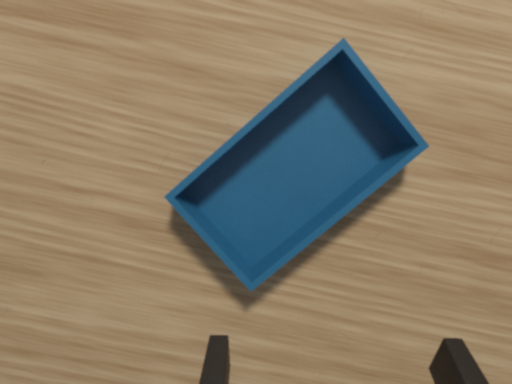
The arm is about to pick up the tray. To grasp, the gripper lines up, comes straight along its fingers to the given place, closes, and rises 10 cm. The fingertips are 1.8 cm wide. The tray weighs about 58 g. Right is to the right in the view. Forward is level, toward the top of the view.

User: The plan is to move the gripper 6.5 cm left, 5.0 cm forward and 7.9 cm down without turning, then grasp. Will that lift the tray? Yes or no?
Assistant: No
